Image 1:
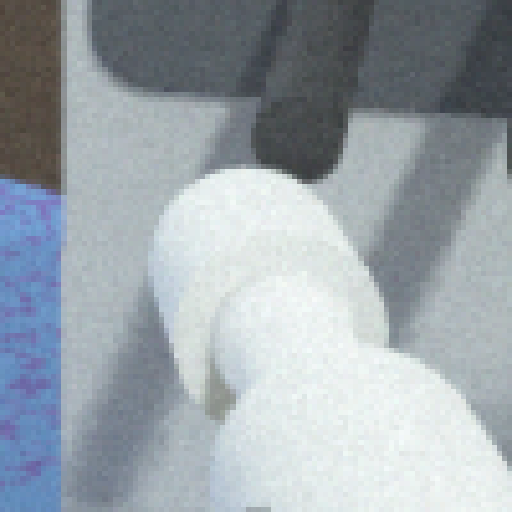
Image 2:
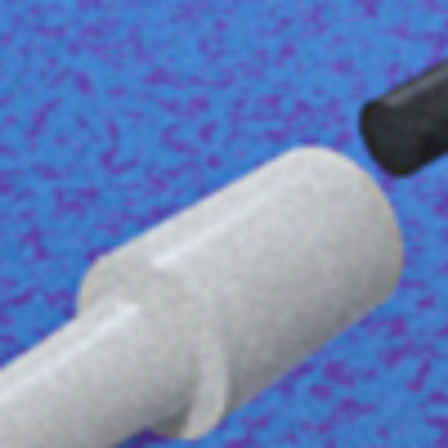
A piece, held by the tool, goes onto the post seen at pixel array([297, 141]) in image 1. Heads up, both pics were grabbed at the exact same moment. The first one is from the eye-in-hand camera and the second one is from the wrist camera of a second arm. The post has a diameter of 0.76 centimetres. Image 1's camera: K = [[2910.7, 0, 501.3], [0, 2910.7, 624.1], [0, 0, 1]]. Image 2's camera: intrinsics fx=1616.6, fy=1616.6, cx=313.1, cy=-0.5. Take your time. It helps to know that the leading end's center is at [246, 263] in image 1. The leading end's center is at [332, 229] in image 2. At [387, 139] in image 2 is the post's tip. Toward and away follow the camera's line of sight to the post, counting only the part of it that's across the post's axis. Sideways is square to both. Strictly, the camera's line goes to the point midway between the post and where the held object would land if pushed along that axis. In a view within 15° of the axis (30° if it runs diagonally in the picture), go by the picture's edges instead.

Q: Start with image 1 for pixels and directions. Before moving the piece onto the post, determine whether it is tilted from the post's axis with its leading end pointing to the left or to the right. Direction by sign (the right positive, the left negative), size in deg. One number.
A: -9
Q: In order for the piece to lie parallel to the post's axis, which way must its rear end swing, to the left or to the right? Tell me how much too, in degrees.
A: Left, 9 deg
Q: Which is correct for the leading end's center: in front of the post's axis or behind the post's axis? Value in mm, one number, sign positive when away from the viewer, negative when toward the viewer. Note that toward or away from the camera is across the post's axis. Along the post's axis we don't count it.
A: 9.8
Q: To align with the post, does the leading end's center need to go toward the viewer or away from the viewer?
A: Toward
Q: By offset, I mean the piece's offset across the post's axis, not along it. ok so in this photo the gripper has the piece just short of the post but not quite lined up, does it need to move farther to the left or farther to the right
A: farther to the right
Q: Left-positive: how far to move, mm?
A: -1.4 mm
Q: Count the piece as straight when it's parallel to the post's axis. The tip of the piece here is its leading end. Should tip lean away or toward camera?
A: toward
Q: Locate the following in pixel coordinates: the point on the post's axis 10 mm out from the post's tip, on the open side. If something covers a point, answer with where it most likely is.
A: [286, 183]
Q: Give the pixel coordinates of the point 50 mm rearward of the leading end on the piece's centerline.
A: [329, 437]
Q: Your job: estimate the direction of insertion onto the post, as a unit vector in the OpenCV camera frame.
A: [0.02, -0.47, 0.88]
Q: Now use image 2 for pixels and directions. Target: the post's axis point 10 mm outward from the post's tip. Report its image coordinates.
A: [300, 188]
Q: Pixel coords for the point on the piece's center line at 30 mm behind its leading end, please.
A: [96, 382]
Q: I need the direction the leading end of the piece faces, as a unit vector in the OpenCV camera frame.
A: [0.60, -0.28, 0.75]
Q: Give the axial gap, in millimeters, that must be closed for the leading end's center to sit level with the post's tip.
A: 4.0 mm
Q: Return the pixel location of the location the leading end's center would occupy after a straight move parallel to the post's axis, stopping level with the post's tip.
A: [364, 210]
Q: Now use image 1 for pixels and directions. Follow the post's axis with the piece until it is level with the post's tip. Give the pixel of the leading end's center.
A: [251, 246]
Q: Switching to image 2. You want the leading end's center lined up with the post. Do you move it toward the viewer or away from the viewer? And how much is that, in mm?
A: Toward, 8.9 mm
